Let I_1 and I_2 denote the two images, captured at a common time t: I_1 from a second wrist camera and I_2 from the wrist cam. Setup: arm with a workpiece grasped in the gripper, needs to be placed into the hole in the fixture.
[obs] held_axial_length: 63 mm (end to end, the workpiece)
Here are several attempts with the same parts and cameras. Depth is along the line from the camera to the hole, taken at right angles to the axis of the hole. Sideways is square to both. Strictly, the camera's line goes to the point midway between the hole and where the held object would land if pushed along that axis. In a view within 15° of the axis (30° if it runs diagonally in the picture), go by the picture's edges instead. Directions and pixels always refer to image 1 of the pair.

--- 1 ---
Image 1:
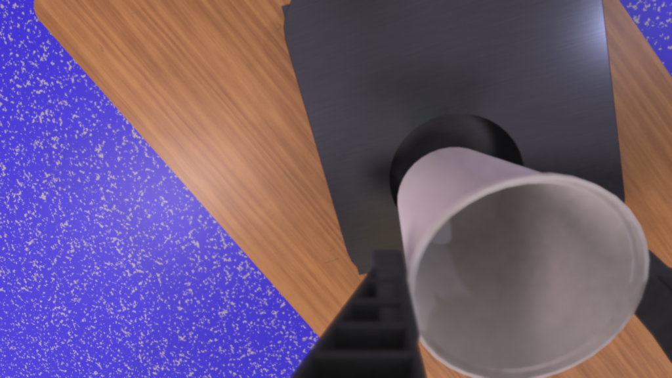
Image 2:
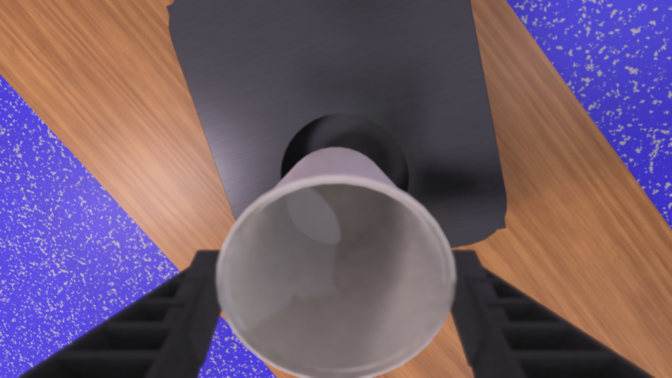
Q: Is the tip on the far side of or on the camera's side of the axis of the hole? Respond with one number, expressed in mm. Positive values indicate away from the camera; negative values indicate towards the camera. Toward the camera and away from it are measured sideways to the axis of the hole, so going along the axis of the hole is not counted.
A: 4.8
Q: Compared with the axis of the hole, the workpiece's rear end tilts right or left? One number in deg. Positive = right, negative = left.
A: 6
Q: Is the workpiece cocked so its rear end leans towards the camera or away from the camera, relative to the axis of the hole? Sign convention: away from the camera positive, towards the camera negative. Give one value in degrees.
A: 8
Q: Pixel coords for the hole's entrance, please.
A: (454,179)

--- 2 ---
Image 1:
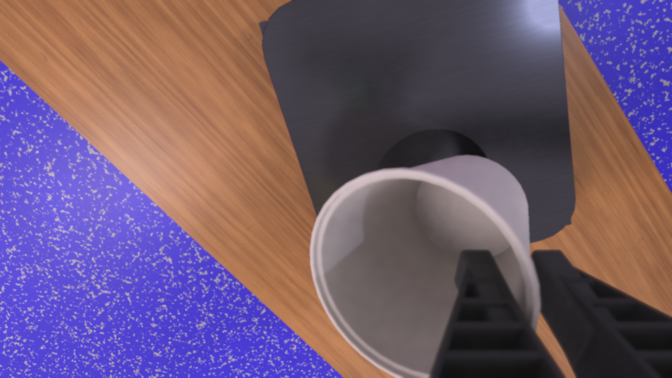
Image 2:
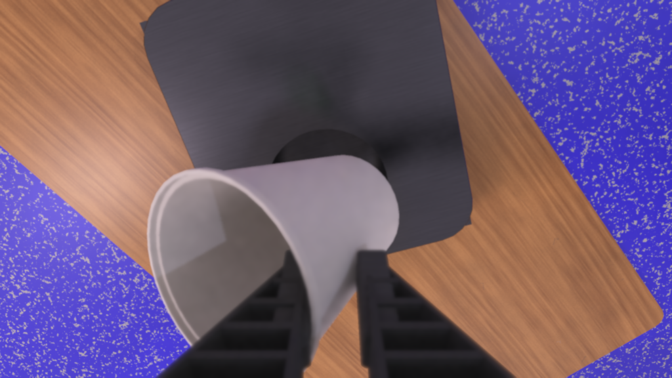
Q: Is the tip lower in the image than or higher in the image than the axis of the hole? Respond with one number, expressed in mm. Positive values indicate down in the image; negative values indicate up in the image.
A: 0.6
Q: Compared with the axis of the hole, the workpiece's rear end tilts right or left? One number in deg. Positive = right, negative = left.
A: -32
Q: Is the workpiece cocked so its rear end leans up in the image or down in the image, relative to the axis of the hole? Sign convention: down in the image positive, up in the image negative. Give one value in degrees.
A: -2
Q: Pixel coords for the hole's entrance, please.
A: (432,189)
